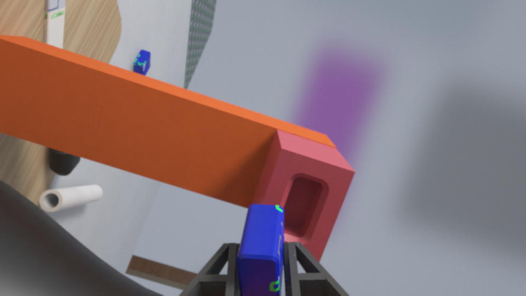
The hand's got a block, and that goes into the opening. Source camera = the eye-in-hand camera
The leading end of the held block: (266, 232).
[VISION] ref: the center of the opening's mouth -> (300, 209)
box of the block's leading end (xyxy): [250, 204, 282, 258]
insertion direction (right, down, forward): [0.00, -0.22, 0.97]
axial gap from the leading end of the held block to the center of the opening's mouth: 28.9 mm
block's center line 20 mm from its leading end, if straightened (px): (268, 267)
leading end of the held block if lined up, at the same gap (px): (310, 246)
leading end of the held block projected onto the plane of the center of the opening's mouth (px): (265, 198)

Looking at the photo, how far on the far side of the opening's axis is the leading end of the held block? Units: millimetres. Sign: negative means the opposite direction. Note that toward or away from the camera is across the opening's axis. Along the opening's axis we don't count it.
-6.6

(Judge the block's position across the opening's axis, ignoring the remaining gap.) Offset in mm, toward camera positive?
6.6 mm

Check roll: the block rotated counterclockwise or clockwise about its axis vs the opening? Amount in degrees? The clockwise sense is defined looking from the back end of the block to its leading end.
counterclockwise, 19.1°

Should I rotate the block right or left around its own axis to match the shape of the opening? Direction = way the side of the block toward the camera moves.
right

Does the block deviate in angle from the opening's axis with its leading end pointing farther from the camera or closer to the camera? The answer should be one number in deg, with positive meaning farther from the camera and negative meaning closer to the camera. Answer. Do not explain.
-16.8

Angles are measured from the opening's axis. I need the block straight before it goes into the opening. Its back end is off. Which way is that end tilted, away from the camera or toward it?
Away from the camera.

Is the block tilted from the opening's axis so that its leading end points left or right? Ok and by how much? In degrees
right, 9.7°

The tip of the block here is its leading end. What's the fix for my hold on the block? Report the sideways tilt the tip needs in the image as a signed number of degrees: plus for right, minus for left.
-9.7°

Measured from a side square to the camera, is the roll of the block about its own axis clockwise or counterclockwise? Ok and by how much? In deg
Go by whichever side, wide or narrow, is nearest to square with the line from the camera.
counterclockwise, 7.7°

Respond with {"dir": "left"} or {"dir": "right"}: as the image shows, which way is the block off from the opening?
{"dir": "left"}

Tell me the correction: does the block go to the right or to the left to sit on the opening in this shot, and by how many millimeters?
To the right, 11.9 millimeters
